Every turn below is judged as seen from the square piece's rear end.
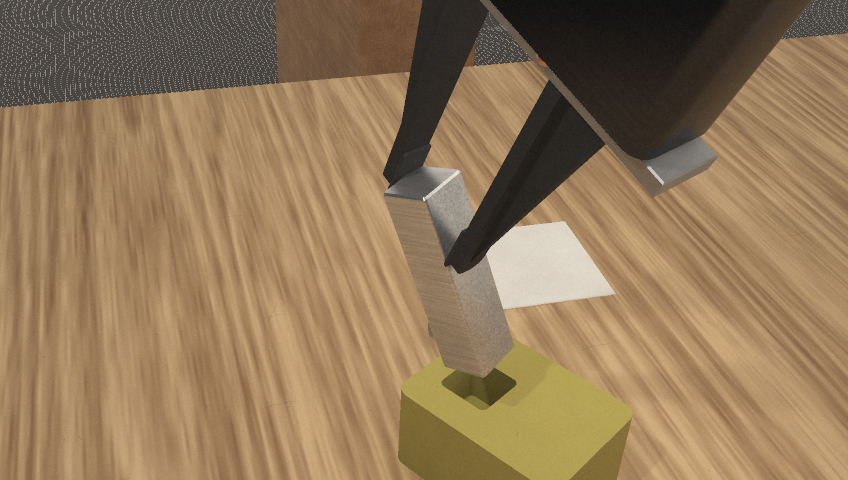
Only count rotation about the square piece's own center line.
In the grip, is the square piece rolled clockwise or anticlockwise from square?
anticlockwise
